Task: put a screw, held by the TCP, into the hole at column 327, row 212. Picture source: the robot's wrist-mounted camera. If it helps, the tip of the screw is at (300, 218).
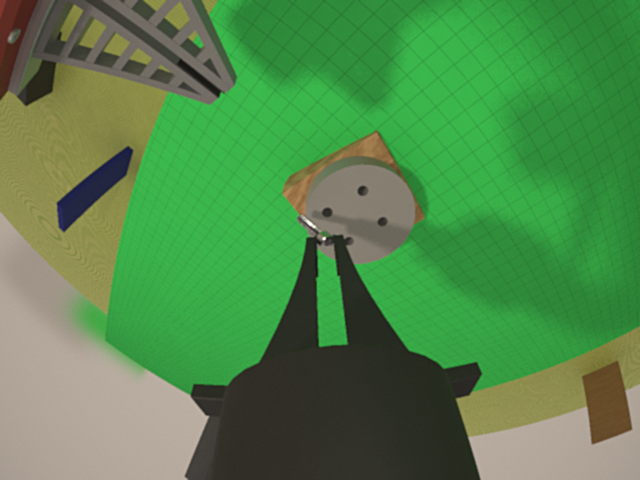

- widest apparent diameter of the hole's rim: 11 px
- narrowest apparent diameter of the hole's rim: 10 px
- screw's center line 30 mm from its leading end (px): (327, 242)
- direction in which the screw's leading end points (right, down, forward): [-0.55, -0.50, 0.67]
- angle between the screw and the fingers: 32°
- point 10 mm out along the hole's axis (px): (328, 219)
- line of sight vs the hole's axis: 27°
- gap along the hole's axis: 11.6 mm
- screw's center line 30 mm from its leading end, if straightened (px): (299, 243)
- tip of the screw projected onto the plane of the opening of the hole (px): (301, 210)

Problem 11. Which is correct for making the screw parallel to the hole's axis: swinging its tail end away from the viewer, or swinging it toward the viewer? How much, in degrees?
toward, 6°

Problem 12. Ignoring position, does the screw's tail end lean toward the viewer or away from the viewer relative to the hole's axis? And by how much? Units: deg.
away, 6°

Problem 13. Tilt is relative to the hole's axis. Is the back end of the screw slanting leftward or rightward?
It slants rightward.

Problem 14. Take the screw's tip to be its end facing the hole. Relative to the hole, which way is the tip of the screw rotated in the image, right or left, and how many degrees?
Left, 32 degrees

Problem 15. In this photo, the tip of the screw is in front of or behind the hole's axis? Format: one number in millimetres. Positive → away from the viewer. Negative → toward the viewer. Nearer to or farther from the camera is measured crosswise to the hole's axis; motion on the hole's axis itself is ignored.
-2.3

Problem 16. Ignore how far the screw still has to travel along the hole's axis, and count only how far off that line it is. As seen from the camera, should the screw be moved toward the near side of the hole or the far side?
far
